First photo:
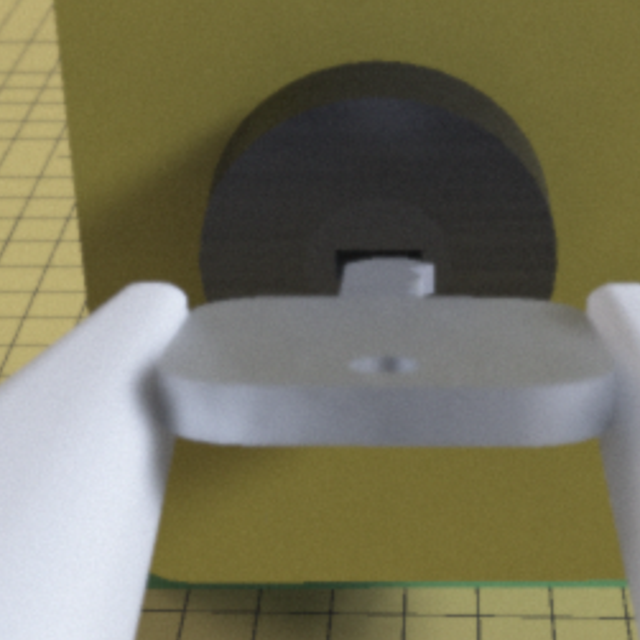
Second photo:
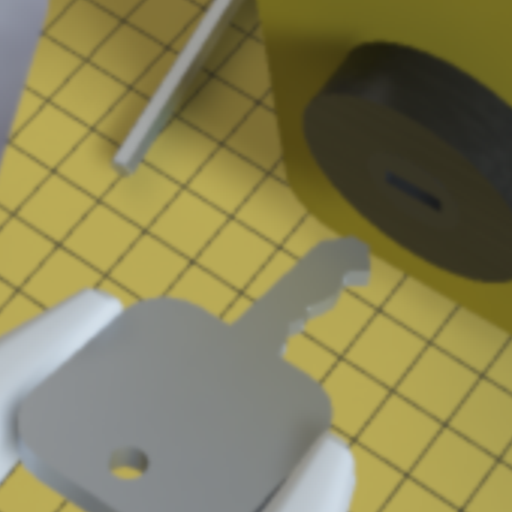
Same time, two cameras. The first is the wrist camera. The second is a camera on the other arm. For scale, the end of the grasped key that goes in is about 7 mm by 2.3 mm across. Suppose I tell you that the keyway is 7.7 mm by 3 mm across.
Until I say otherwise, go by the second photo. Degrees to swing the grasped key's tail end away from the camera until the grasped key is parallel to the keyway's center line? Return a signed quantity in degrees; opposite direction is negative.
17
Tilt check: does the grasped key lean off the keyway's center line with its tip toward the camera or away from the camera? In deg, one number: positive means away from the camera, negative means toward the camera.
17
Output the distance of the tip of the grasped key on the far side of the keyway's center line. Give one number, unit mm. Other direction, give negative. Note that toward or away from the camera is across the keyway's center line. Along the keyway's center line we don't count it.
-5.7
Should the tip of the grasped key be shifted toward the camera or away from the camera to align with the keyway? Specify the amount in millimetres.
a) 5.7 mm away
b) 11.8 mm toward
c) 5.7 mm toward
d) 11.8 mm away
a
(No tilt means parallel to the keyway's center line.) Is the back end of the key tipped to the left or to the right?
left
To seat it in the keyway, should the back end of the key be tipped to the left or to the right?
right
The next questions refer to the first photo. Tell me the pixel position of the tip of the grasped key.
(390, 272)
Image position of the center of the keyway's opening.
(378, 264)
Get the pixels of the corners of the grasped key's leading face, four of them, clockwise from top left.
(377, 258), (403, 258), (403, 286), (377, 286)
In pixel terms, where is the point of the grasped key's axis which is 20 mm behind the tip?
(388, 321)
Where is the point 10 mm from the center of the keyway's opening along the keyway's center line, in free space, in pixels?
(377, 320)
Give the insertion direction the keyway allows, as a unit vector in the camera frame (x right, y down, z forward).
[0.01, -0.49, 0.87]
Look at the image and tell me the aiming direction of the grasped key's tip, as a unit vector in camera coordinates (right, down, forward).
[0.02, -0.19, 0.98]
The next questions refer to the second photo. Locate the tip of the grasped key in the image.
(359, 248)
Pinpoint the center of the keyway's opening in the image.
(413, 190)
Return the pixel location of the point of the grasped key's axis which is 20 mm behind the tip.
(252, 351)
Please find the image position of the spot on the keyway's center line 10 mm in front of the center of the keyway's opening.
(364, 254)
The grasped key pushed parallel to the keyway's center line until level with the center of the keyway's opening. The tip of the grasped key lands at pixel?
(419, 169)
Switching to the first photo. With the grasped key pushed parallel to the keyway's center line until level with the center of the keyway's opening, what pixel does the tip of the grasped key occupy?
(390, 207)
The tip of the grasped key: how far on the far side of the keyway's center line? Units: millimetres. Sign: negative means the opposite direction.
-5.7
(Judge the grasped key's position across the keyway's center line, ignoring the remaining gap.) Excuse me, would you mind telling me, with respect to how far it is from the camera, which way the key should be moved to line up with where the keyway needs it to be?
Farther from the camera
